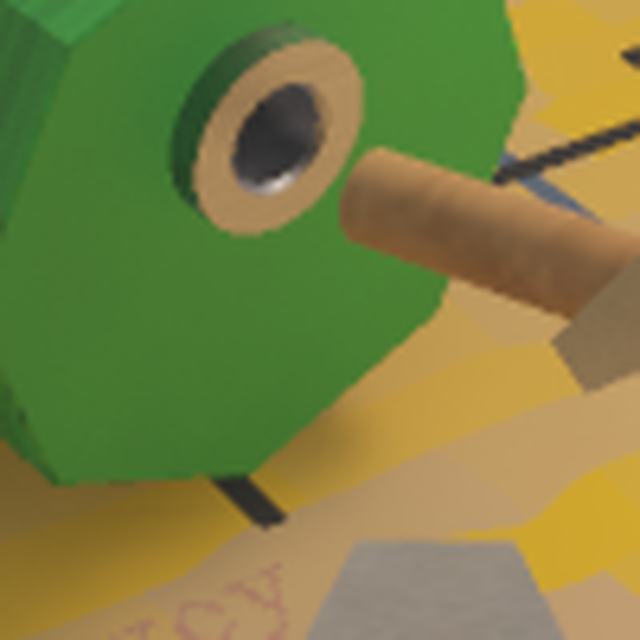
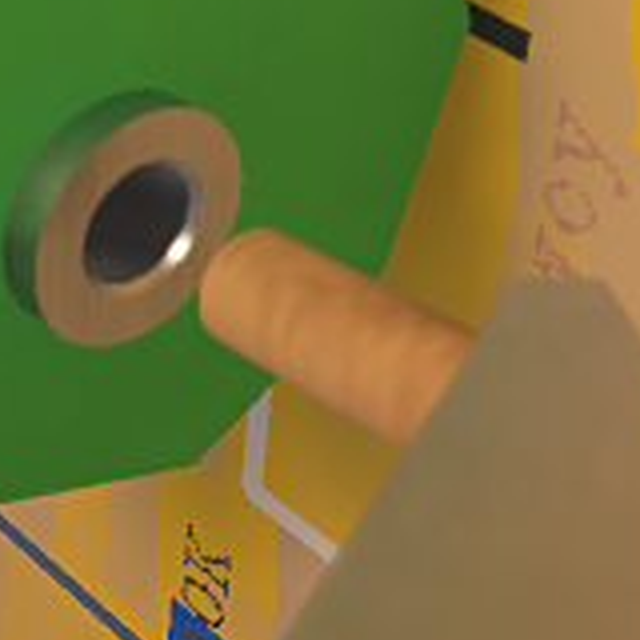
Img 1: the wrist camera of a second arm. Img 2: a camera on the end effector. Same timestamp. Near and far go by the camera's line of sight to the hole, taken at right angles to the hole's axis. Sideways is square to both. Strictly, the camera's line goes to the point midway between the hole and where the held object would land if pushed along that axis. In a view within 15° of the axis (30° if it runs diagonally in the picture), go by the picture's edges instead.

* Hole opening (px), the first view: [280, 138]
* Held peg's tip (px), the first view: [370, 195]
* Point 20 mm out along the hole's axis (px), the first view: [417, 235]
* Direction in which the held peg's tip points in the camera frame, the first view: [-0.79, -0.23, 0.57]
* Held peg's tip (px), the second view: [251, 286]
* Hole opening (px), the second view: [144, 227]
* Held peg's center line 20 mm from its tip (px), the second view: [419, 380]
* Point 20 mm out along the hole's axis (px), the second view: [320, 337]
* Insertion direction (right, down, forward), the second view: [-0.79, -0.33, 0.52]
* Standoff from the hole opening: 1.25 cm
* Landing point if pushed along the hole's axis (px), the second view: [144, 220]
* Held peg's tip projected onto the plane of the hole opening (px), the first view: [286, 136]
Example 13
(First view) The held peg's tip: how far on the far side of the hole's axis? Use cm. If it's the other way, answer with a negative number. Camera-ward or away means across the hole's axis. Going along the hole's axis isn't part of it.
+0.05
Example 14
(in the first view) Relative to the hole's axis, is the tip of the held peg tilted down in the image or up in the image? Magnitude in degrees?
Down, 13.0 degrees
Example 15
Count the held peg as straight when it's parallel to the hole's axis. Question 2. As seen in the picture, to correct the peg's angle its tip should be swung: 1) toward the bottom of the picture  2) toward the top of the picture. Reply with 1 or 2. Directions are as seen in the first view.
2
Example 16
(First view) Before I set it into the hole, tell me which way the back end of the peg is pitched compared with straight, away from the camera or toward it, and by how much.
Away from the camera by 1.9°
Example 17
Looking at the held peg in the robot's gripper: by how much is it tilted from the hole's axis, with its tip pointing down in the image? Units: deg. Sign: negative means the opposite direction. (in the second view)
+1.5
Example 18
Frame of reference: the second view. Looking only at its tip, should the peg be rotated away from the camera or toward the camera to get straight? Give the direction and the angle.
Toward the camera, 13.0°
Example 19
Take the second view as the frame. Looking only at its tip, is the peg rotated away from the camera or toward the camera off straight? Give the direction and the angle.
Away from the camera, 13.0°
